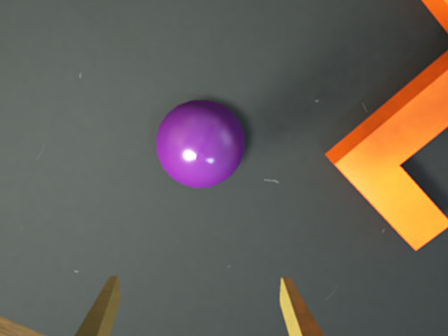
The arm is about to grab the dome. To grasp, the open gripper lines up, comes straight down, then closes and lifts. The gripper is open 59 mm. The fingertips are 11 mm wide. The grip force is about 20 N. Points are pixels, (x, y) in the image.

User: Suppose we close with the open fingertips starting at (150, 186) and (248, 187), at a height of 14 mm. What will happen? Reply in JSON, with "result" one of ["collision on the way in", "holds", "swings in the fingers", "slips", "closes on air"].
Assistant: {"result": "slips"}
